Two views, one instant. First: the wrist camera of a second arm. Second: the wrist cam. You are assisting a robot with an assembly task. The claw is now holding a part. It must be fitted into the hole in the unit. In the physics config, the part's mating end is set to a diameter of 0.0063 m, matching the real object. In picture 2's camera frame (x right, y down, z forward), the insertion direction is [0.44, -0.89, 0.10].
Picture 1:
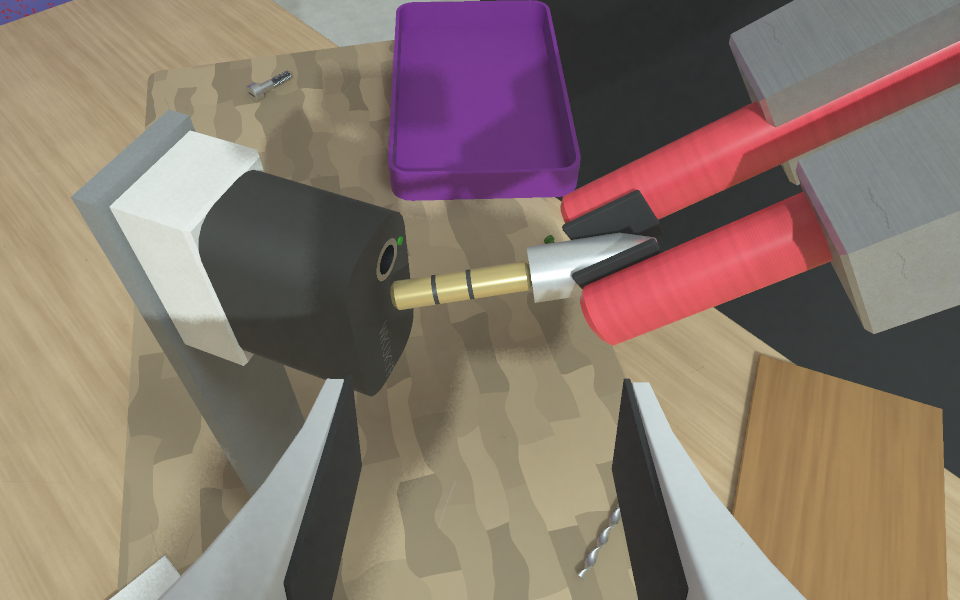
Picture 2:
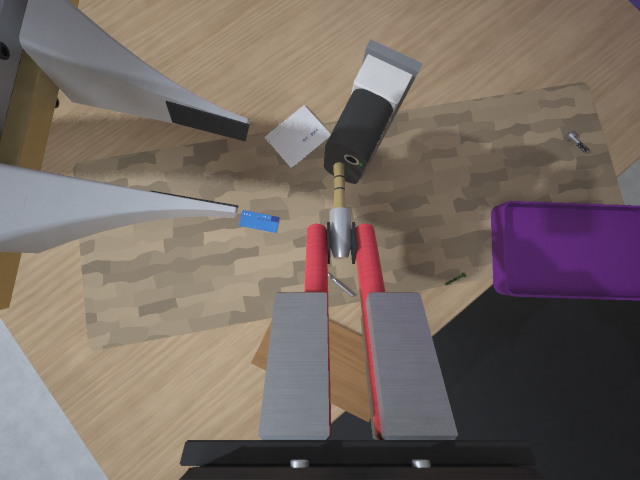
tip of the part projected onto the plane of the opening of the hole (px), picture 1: (376, 291)
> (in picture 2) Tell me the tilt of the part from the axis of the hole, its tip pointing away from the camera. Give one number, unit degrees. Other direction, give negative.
12.0
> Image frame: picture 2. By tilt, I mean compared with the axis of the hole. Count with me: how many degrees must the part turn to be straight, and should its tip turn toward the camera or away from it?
12.0 degrees, toward the camera.
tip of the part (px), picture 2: (338, 164)
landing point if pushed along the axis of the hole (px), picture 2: (341, 158)
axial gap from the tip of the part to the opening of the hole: 3.9 mm
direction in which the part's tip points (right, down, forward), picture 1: [-0.99, 0.15, 0.07]
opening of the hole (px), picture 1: (386, 259)
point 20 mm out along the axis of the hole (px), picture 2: (336, 189)
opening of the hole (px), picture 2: (351, 159)
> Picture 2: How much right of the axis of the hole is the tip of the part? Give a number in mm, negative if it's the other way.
-5.4
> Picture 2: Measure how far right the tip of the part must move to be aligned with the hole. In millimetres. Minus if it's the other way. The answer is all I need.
5.4
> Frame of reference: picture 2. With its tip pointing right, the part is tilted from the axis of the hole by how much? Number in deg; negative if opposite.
-25.0
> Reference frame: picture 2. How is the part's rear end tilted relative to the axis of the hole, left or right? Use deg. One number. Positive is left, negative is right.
-25.0
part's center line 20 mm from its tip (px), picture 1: (484, 282)
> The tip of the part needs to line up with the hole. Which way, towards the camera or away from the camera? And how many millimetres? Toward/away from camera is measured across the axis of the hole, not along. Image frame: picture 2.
4.6 mm towards
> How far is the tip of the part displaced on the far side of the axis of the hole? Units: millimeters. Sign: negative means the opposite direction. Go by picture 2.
4.6
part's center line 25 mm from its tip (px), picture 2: (339, 203)
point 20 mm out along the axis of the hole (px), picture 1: (472, 286)
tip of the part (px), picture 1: (392, 296)
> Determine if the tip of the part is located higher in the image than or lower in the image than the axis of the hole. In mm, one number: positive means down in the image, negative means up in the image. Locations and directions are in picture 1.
7.1
